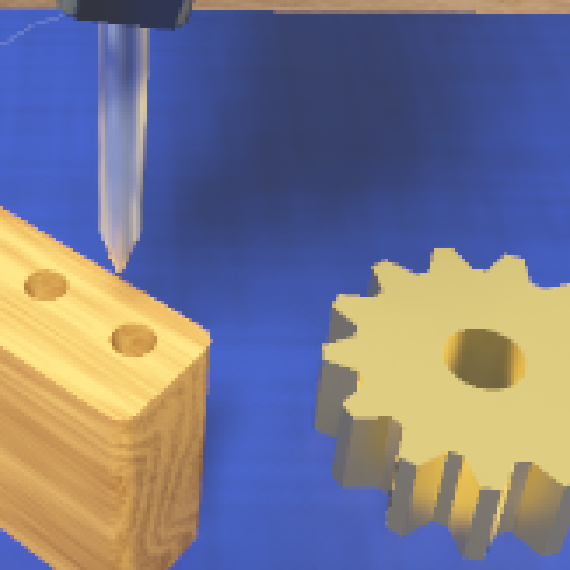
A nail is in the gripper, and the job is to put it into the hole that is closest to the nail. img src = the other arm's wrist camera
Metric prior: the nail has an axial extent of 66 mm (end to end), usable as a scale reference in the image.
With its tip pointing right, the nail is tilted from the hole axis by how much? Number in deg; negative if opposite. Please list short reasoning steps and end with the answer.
Tip at (119,271)
30 mm back along its center line: (123,107)
If it were straight, that would be at (121,99)
The difference has a component of 2.2 px right
At about 7.95 px/mm, that's 2.2 / 7.95 = 0.3 mm
Its upper end leans asin(0.3 / 30) = 1° that way, so its tip points left
So: -1

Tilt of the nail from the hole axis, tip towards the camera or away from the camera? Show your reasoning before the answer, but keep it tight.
If it were straight, the nail would be seen about 46° from end-on
It's seen about 43° from end-on
Its upper end leans 46 - 43 = 3° towards the camera, so its tip points away from the camera
So: away

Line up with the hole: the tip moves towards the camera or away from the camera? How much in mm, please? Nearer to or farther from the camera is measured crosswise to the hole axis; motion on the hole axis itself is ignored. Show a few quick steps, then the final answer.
Tip at (119,271), hole at (133,339)
Gap along the axis ≈ 14.2 mm
Pushed straight in, it lands at (119,342)
Its miss has a component of 2.4 px towards the camera
Scale that way ≈ 5.08 px/mm
Offset = 2.4 / 5.08 = 0.5 mm
So: away, 0.5 mm
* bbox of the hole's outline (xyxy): [110, 322, 157, 357]
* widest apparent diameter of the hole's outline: 47 px
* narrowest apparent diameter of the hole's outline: 34 px
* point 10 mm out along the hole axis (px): (134,290)
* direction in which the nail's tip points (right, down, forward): [-0.01, 0.76, 0.65]
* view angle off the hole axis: 43 degrees
